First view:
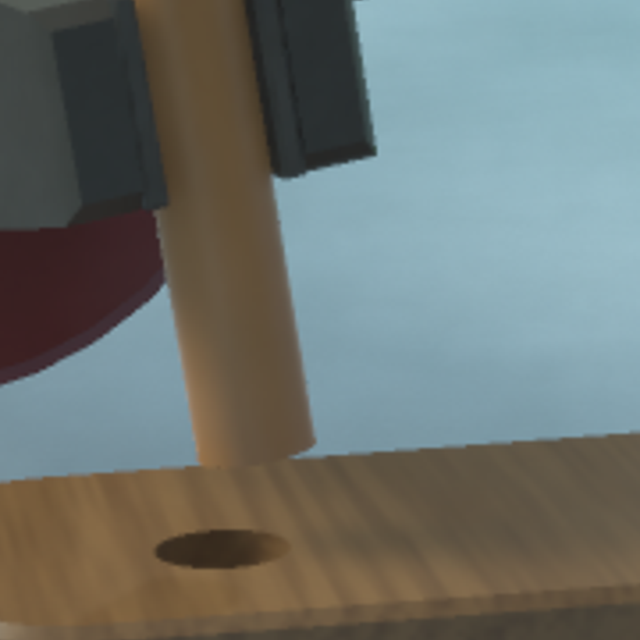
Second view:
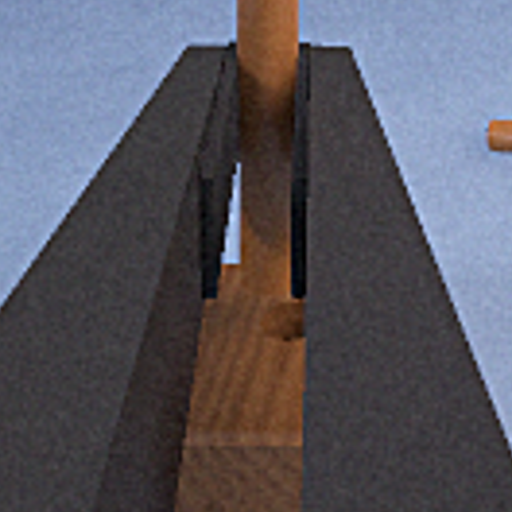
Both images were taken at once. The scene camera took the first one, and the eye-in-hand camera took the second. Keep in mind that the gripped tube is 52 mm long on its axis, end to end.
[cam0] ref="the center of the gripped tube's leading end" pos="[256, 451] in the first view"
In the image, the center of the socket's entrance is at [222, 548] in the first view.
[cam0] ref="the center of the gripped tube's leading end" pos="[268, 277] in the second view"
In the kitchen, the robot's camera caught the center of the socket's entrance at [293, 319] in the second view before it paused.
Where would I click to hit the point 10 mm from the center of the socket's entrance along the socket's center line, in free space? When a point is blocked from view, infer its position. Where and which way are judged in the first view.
[217, 410]
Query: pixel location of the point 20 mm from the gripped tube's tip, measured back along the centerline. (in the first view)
[208, 168]
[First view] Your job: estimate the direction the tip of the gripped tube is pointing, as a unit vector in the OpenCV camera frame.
[0.20, 0.94, 0.26]
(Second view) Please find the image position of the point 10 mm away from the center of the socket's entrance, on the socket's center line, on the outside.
[285, 251]
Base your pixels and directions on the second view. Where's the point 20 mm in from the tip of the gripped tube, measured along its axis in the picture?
[268, 144]
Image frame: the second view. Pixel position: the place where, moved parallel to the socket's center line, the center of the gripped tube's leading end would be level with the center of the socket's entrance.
[274, 322]
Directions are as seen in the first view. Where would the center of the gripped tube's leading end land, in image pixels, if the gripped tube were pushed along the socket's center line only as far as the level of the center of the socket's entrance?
[259, 543]
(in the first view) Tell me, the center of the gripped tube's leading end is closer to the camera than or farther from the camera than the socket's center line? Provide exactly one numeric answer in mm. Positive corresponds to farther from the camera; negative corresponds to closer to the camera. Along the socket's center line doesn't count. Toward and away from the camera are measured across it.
+1.1
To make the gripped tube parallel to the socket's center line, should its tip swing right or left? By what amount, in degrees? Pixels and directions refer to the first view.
8° left
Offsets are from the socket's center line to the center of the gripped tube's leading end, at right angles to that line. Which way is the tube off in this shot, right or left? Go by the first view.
It's off to the right.
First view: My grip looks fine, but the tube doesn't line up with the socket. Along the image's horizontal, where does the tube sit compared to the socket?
To the right of it.
